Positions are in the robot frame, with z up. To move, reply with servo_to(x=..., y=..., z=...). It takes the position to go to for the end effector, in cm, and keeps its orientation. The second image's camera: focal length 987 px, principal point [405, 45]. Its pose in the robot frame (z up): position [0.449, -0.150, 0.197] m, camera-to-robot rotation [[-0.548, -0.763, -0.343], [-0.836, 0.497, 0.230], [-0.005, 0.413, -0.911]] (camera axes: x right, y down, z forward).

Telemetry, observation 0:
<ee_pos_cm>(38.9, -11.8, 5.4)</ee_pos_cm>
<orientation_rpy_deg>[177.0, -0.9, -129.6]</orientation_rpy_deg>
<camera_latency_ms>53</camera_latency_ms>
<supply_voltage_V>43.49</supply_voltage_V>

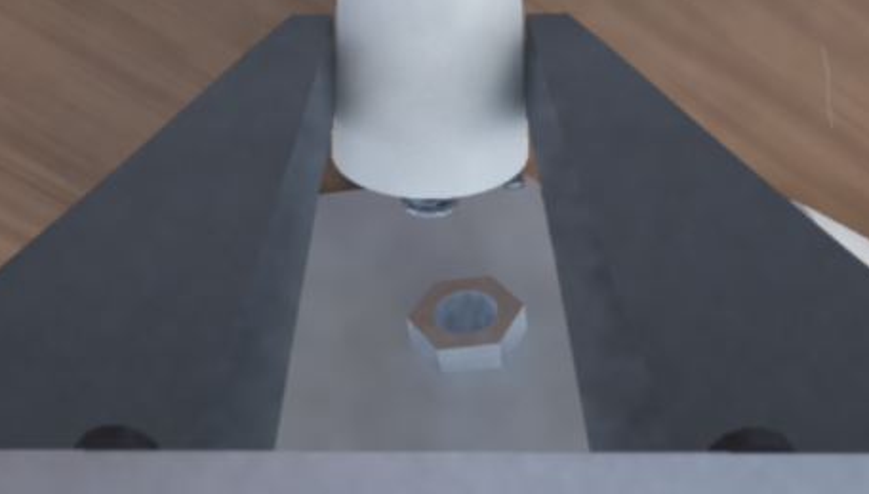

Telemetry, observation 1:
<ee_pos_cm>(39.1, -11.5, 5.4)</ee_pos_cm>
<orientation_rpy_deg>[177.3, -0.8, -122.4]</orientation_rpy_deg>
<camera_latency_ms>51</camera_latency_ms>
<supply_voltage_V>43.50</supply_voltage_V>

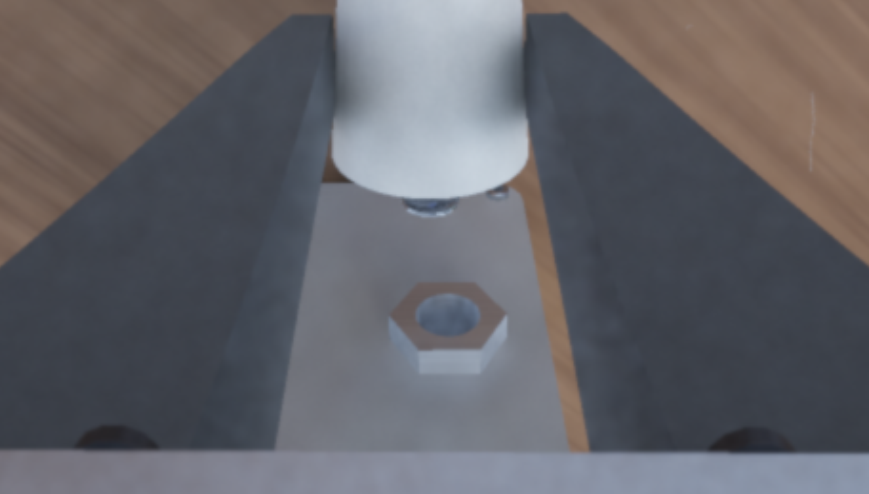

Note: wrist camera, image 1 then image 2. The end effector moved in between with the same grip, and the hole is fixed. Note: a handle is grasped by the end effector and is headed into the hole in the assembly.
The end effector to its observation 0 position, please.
servo_to(x=38.9, y=-11.8, z=5.4)
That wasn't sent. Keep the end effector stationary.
servo_to(x=39.1, y=-11.5, z=5.4)
